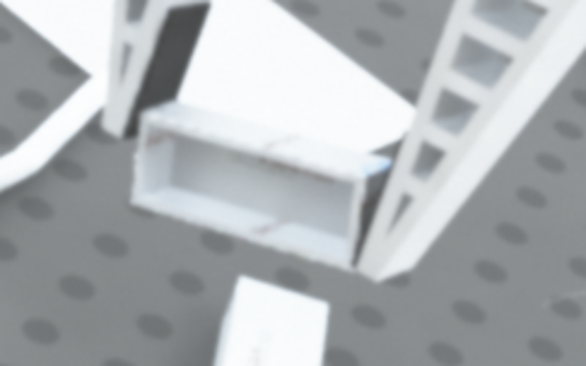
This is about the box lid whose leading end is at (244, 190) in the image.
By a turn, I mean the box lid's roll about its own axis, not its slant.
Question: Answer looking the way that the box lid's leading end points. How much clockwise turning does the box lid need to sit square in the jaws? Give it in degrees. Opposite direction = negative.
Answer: -13

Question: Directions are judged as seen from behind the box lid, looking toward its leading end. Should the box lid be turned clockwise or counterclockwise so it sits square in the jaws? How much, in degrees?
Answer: counterclockwise, 13 degrees

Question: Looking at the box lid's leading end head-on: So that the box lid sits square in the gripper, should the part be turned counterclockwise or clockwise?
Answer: clockwise

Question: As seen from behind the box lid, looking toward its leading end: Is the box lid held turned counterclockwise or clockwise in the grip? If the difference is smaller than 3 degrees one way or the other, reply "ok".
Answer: clockwise
